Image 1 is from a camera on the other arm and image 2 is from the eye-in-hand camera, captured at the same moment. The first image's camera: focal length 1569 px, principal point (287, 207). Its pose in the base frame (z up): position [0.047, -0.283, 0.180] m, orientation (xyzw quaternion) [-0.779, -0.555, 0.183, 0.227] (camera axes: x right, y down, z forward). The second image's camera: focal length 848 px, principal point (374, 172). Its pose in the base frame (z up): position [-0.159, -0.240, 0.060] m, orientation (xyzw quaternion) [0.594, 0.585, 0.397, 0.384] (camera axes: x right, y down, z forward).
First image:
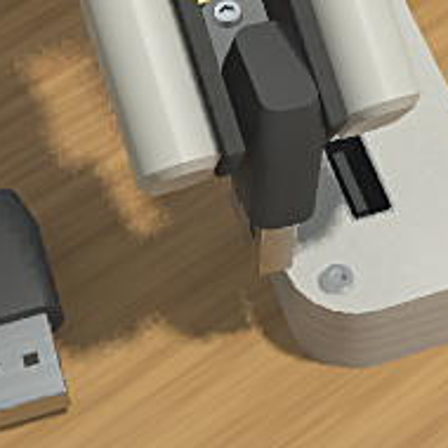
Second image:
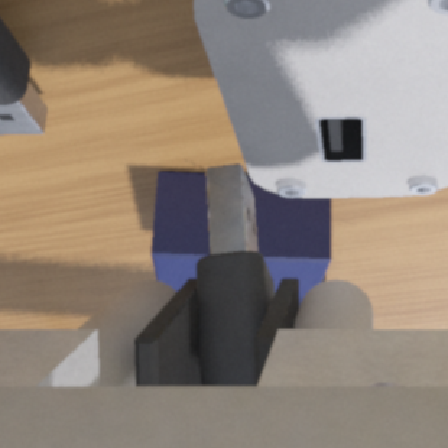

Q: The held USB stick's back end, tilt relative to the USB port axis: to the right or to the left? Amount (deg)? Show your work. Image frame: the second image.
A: Leading end at (230, 182)
20 mm back along its center line: (240, 333)
If it were straight, that would be at (223, 334)
The difference has a component of 16.9 px to the right
At about 8.31 px/mm, that's 16.9 / 8.31 = 2.0 mm
Its back end leans asin(2.0 / 20) = 6° that way, so its leading end points to the left
Answer: right, 6°
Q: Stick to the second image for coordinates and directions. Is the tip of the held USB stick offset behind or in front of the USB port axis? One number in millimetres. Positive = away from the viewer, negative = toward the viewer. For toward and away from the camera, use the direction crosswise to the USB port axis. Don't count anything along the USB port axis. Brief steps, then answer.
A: The second image: leading end at (230, 182), USB port at (342, 140)
The first image: leading end at (260, 233), USB port at (356, 175)
Let g be the gap along the axis, d the offset away from the second image's camera, and s the offset to the right in the second image
s ≈ -14.1 mm
In the second image it looks 5.3 mm out along the axis: 0.9 g + 0.42 d + 0.03 s = 5.3
In the first image it looks -7.2 mm out along the axis: 0.57 g - 0.79 d + 0.2 s = -7.2
Solving: g = 2.8 mm, d = 7.6 mm
Answer: 7.6
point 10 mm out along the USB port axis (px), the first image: (356, 129)
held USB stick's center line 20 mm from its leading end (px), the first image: (269, 134)
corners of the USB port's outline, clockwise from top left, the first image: (321, 143), (358, 133), (393, 208), (354, 220)
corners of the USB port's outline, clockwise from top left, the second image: (318, 118), (362, 117), (363, 160), (324, 161)
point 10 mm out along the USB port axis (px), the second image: (343, 215)
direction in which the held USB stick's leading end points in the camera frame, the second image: [-0.12, -0.92, 0.38]
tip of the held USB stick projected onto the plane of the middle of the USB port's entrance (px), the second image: (231, 162)
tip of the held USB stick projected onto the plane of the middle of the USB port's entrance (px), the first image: (261, 245)
